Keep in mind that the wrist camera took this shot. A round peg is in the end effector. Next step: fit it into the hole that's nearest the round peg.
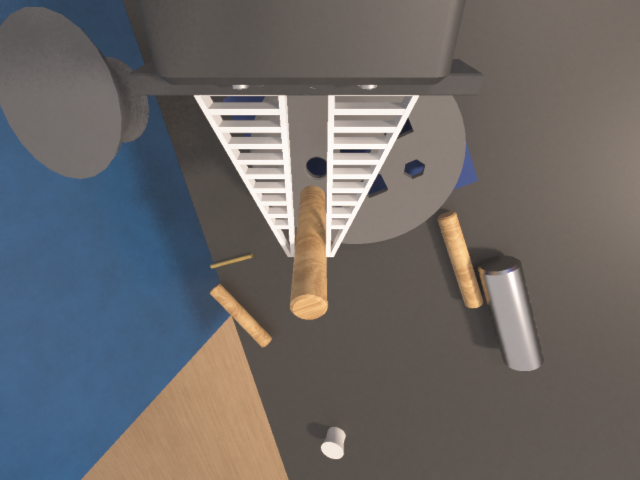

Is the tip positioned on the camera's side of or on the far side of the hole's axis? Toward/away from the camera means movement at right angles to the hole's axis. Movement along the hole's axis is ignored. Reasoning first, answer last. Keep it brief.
Tip at x=312, y=195, hole at x=317, y=168
Gap along the axis ≈ 35.1 mm
Pushed straight in, it lands at x=318, y=165
Its miss has a component of 3.8 px towards the camera
Scale that way ≈ 1.4 px/mm
Offset = 3.8 / 1.4 = 2.7 mm
=> camera's side

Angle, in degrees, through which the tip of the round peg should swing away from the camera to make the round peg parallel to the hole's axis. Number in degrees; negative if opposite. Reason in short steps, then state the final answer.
If it were straight, the round peg would be seen about 34° from end-on
It's seen about 31° from end-on
Its tail end leans 34 - 31 = 3° towards the camera, so its tip points away from the camera
=> -3
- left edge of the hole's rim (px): x=305, y=166
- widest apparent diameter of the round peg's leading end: 21 px
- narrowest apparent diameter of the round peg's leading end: 18 px
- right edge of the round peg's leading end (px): x=322, y=197
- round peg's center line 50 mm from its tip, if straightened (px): x=299, y=257
